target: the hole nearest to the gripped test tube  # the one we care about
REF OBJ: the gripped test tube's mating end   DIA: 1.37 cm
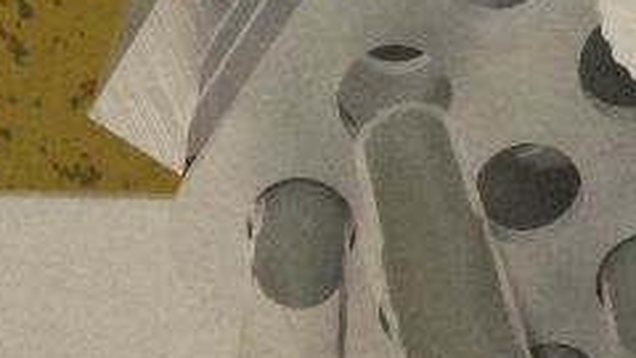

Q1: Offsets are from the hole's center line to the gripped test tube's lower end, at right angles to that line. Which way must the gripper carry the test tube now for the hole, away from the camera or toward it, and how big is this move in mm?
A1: Toward the camera, 0.8 mm.

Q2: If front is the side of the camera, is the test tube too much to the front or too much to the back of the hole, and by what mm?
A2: Too much to the back, 0.8 mm.

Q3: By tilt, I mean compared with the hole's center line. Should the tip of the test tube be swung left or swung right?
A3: It should be swung right.

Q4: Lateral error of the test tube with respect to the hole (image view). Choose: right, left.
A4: Right
